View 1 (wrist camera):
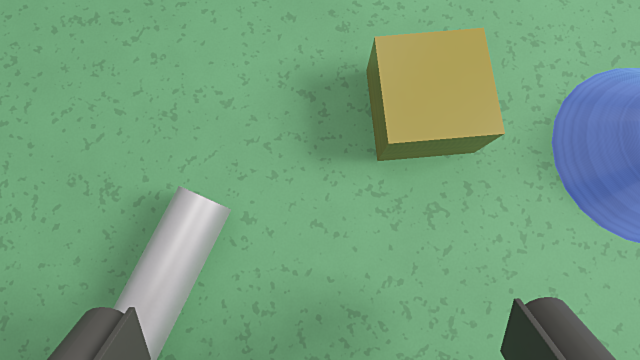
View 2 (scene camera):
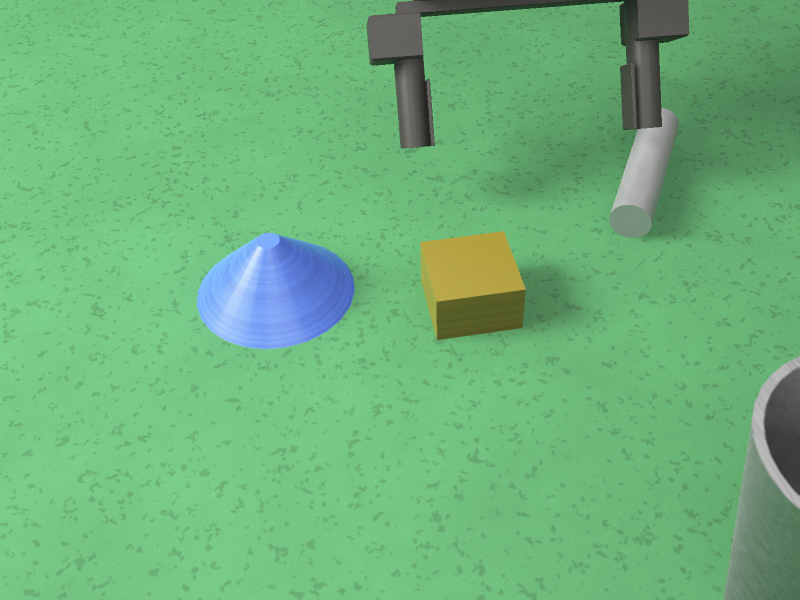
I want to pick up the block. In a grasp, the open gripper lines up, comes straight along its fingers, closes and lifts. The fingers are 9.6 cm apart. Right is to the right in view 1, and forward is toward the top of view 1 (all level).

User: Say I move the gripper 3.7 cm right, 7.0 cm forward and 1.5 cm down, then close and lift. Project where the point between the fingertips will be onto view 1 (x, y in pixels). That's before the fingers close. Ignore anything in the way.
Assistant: (429, 103)

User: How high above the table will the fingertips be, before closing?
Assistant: 2.0 cm

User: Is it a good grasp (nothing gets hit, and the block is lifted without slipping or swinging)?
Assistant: Yes
